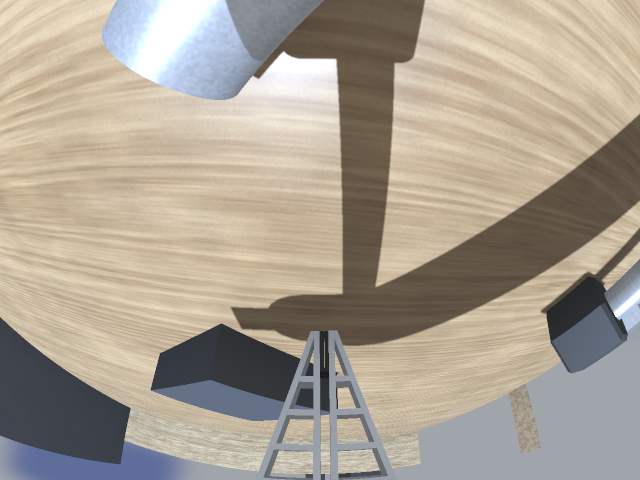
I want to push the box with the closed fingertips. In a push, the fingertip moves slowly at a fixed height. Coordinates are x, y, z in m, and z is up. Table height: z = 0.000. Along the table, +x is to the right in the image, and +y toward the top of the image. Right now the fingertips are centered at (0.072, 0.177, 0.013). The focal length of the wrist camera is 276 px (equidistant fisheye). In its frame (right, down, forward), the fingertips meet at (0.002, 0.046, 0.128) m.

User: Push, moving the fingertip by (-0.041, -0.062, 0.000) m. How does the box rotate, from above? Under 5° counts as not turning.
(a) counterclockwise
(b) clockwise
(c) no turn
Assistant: c

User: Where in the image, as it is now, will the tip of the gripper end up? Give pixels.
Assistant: (262, 372)

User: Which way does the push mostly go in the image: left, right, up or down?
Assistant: left

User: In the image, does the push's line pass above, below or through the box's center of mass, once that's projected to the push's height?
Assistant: Through it

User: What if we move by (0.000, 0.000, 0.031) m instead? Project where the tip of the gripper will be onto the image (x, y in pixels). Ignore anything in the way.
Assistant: (324, 397)

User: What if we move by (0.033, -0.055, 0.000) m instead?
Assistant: (372, 369)

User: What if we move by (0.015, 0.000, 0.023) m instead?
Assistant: (358, 380)

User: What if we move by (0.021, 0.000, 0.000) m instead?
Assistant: (366, 334)

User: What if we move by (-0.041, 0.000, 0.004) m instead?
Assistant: (239, 340)
